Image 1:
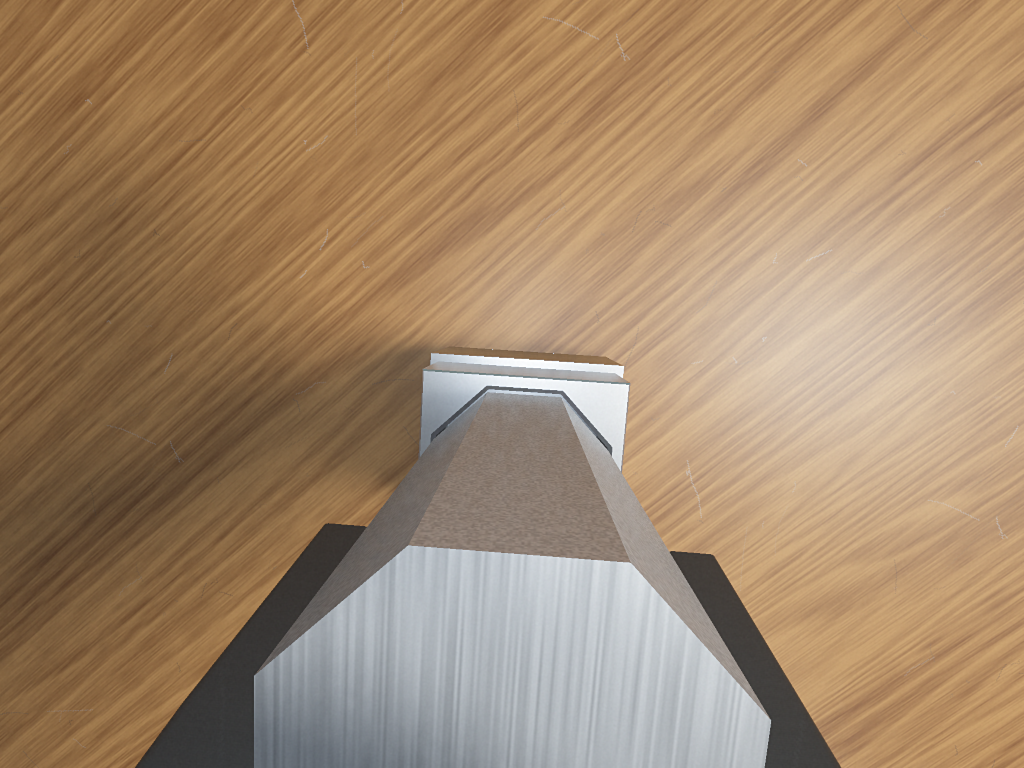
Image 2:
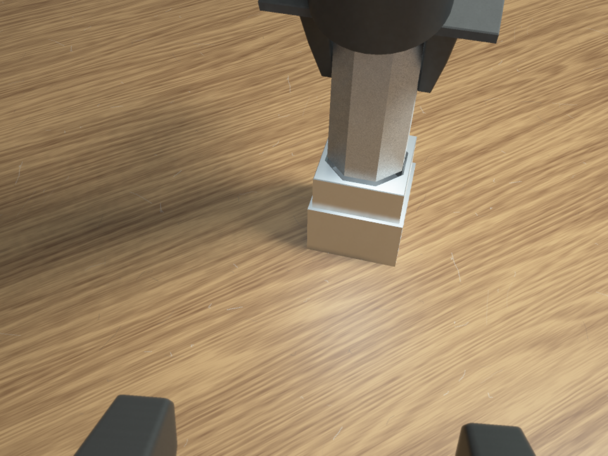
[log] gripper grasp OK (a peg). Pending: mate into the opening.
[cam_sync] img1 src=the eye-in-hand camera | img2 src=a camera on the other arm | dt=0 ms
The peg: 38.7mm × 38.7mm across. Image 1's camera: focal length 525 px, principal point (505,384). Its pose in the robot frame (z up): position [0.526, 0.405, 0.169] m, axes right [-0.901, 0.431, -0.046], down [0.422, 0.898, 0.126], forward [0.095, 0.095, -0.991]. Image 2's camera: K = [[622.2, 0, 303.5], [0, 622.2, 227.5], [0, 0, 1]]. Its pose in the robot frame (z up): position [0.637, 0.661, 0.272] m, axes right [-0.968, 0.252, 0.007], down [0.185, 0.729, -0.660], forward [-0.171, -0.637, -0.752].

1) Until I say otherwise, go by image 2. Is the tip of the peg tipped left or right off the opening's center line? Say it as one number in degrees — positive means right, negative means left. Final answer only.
0
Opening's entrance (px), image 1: (518,477)
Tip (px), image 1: (518,480)
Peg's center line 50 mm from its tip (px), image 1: (512,601)
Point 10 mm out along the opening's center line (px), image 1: (517,491)
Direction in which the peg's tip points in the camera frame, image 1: [0.04, -0.13, 0.99]
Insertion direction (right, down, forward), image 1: [0.05, -0.13, 0.99]
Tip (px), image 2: (367,153)
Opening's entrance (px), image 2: (366,156)
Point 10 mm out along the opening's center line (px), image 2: (368,142)
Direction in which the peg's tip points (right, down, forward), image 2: [-0.01, 0.66, 0.75]
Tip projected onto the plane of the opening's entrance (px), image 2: (366,156)
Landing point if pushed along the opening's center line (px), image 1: (518,477)
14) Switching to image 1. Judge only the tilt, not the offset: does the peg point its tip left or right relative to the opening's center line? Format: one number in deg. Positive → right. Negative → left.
0
